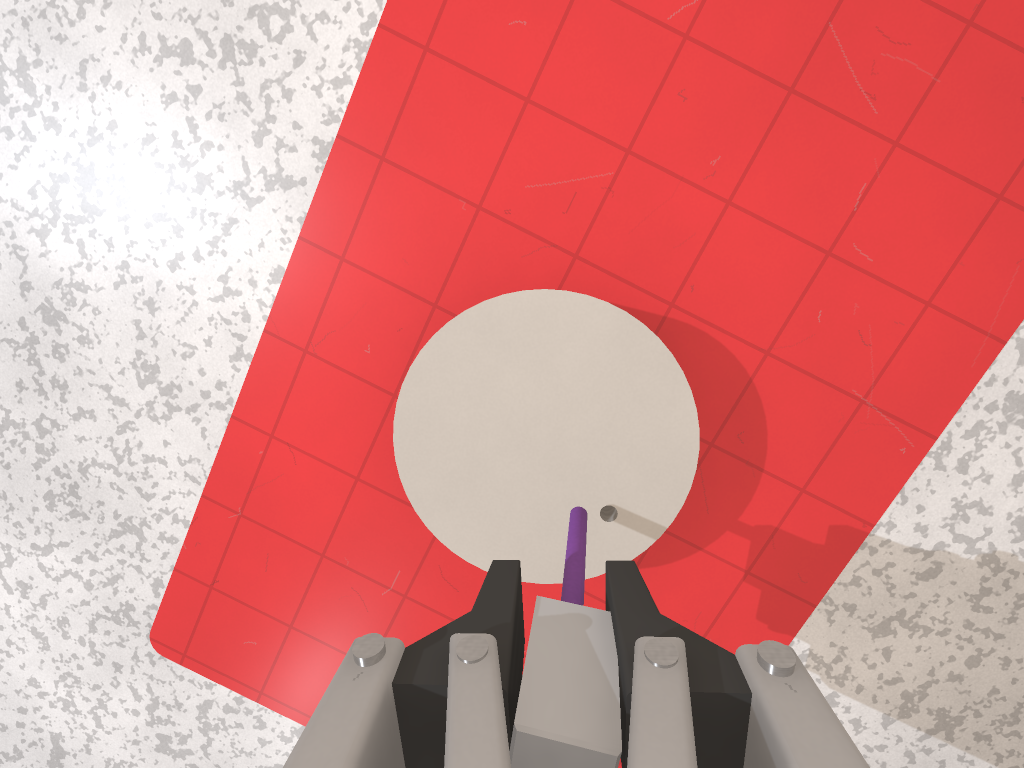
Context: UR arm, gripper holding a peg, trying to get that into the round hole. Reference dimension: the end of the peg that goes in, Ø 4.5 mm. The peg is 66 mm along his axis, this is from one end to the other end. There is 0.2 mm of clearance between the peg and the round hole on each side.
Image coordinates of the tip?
(578, 514)

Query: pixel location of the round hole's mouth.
(608, 513)

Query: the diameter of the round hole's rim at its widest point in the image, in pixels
18 px

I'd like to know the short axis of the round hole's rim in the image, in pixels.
16 px

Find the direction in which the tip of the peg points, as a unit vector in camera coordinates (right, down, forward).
[0.16, -0.27, 0.95]

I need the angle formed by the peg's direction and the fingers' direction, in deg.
5°

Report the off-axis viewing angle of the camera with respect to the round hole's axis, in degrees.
26°

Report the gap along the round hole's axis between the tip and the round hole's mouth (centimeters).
0.9 cm

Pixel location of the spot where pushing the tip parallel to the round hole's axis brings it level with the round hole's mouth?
(577, 500)

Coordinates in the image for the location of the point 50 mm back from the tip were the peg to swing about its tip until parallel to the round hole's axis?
(593, 655)

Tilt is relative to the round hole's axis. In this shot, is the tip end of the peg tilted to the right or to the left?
It's tilted to the right.

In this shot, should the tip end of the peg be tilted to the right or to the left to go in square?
It should be tilted to the left.

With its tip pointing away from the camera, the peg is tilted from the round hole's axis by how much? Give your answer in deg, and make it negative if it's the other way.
-4

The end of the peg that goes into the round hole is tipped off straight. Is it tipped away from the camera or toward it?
toward

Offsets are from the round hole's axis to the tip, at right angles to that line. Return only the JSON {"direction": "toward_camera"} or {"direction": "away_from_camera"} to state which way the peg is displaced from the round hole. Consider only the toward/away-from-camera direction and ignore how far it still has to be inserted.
{"direction": "toward_camera"}

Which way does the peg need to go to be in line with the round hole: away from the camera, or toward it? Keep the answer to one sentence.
It needs to go away from the camera.
